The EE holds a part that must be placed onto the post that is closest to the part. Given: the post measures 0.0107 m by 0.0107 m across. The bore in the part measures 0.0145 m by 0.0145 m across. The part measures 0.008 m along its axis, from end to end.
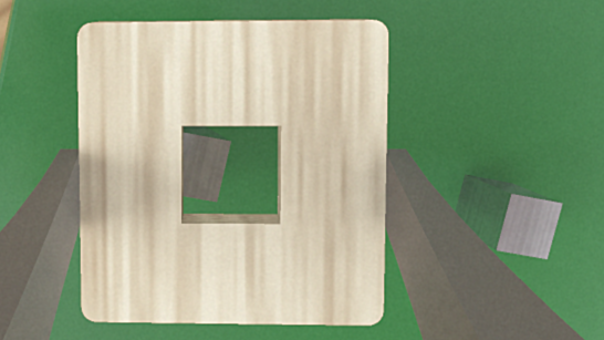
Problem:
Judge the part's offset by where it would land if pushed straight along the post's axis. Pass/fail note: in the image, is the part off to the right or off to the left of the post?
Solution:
Off to the right
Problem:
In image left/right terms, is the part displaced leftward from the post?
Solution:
No
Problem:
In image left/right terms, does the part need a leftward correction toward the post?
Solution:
Yes
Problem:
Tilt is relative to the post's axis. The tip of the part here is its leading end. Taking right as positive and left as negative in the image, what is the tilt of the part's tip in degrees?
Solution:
17°
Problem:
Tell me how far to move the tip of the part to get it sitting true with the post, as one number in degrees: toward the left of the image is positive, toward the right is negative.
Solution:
17°
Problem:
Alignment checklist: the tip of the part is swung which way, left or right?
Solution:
right
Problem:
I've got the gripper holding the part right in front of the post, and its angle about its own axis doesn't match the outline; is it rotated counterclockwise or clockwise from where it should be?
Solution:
It's rotated 13° counterclockwise from where it should be.
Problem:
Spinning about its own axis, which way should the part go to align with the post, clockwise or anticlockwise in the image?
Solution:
It should go clockwise.
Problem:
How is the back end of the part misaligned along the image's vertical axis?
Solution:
Tilted up
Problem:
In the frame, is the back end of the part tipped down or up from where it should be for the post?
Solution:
up
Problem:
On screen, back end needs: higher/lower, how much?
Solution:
Lower, 4°
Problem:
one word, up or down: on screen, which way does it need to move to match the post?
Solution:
down
